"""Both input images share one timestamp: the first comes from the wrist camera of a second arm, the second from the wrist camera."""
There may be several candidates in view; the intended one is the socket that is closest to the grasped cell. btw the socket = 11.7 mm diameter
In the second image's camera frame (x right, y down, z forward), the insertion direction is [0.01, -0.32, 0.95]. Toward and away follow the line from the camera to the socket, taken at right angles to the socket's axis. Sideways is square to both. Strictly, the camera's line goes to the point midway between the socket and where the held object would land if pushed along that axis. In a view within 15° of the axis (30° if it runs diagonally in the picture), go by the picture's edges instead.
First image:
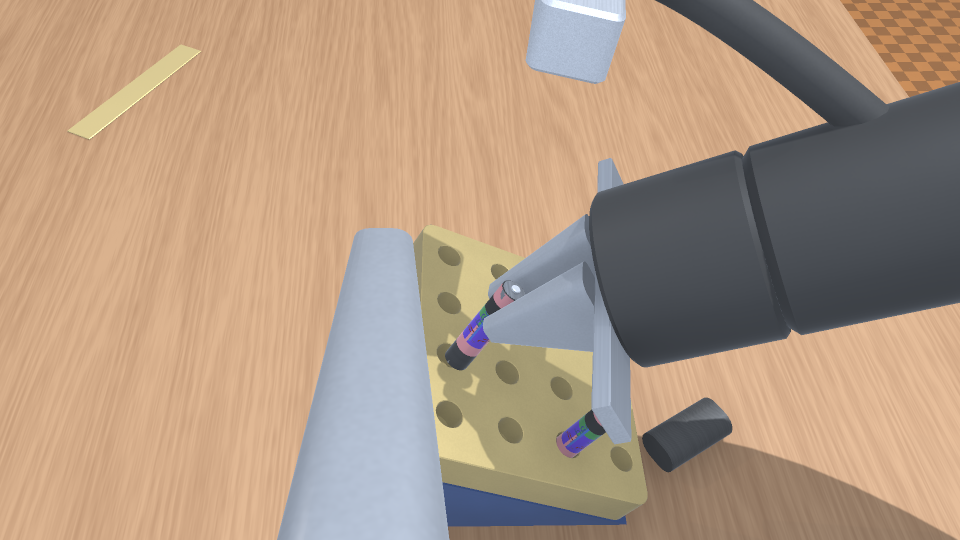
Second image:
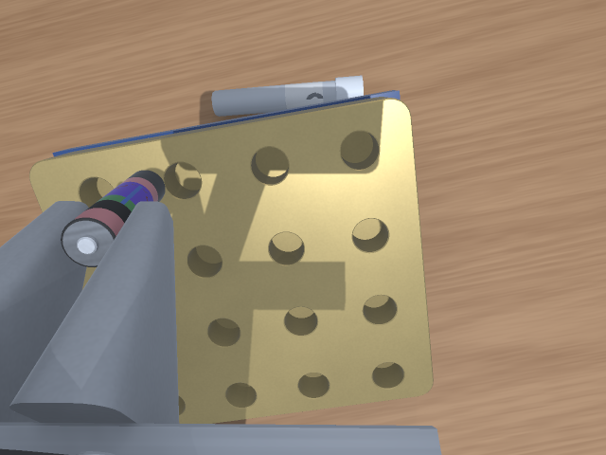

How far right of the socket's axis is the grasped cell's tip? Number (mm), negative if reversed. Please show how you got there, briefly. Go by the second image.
Tip at [147, 187], socket at [182, 181]
Gap along the axis ≈ 8.0 mm
Pushed straight in, it lands at [156, 181]
Its miss has a component of 25.5 px left
Scale that way ≈ 3.19 px/mm
Offset = 25.5 / 3.19 = 8.0 mm
So: -8.0
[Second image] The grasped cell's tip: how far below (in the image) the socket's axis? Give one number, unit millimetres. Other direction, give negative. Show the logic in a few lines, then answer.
Tip at [147, 187], socket at [182, 181]
Gap along the axis ≈ 8.0 mm
Pushed straight in, it lands at [156, 181]
Its miss has a component of 0.2 px down in the image
Scale that way ≈ 3.16 px/mm
Offset = 0.2 / 3.16 = 0.1 mm
So: 0.1
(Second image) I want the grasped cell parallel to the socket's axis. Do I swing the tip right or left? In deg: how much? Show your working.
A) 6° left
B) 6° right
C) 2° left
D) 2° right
Tip at [147, 187]
30 mm back along its center line: [113, 220]
If it were straight, that would be at [97, 218]
The difference has a component of 14.4 px right
At about 4.42 px/mm, that's 14.4 / 4.42 = 3.3 mm
Its rear end leans asin(3.3 / 30) = 6° that way, so its tip points left
So: B
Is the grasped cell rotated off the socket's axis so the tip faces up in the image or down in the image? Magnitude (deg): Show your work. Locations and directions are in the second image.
Tip at [147, 187]
30 mm back along its center line: [113, 220]
If it were straight, that would be at [97, 218]
The difference has a component of 2.4 px down in the image
At about 4.29 px/mm, that's 2.4 / 4.29 = 0.6 mm
Its rear end leans asin(0.6 / 30) = 1° that way, so its tip points up in the image
So: up, 1°
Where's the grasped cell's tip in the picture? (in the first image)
[456, 360]
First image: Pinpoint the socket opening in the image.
[449, 355]
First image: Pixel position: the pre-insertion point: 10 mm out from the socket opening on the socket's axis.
[461, 342]
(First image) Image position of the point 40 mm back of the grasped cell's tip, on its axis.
[509, 297]
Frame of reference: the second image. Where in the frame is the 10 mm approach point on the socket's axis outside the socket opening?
[172, 188]
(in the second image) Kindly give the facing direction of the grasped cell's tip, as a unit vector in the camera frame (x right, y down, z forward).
[-0.10, -0.34, 0.93]
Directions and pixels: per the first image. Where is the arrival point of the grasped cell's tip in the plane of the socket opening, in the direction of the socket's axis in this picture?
[446, 370]
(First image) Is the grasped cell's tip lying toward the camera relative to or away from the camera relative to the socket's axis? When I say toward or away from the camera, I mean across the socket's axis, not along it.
toward
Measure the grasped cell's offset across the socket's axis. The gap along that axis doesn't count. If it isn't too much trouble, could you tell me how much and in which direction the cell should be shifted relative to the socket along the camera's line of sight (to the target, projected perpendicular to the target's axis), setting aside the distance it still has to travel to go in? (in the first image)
7.3 mm away from the camera
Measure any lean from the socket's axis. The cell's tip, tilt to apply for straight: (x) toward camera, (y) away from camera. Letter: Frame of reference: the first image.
y
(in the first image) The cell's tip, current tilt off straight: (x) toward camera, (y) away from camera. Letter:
x
